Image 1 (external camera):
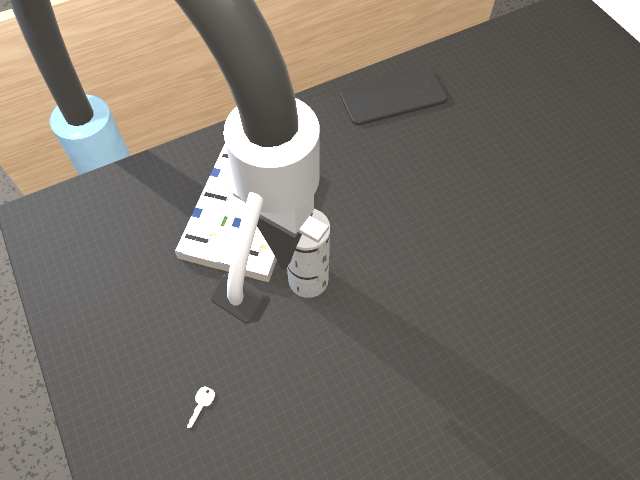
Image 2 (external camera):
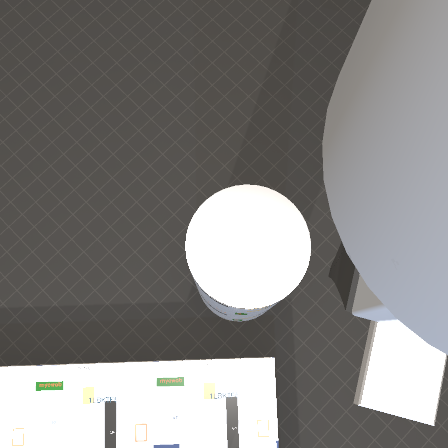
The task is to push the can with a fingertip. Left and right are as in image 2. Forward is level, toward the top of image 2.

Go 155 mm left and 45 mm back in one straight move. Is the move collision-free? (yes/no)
no
